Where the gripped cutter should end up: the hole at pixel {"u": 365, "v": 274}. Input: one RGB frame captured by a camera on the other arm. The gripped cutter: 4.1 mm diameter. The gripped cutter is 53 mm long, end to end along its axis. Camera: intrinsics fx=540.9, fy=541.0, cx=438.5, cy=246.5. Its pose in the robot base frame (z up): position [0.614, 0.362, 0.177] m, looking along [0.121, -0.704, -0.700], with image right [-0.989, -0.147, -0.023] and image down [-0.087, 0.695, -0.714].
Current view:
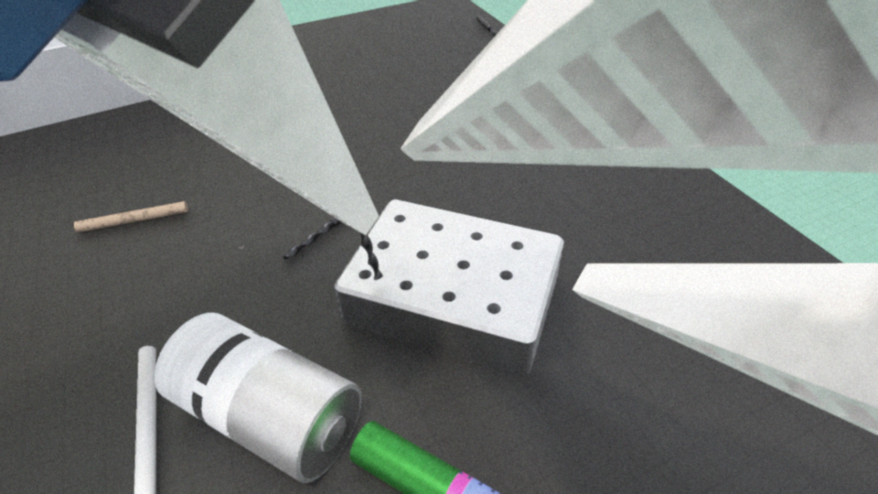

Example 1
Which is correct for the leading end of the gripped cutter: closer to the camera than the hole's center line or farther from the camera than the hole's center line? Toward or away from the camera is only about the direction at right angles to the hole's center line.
Closer
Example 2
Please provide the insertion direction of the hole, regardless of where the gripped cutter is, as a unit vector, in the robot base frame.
[0.00, 0.00, -1.00]
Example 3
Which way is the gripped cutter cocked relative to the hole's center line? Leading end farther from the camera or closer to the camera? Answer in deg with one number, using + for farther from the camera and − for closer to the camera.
+4
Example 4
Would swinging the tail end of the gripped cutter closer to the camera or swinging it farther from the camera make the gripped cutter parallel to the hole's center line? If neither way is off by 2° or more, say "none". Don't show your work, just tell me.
Farther
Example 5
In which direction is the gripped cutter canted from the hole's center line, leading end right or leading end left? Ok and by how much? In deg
7° right
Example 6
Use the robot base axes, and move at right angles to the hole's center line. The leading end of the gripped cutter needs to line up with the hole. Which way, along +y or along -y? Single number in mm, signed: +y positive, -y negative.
-5
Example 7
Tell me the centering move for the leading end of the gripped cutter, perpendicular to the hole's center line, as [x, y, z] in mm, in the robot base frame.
[6.8, -4.7, 0.0]
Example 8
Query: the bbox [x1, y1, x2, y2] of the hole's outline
[358, 269, 371, 279]
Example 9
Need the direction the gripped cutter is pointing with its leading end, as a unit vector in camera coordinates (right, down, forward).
[0.12, 0.64, 0.76]
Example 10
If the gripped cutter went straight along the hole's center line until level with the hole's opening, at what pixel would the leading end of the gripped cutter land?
x=379, y=285
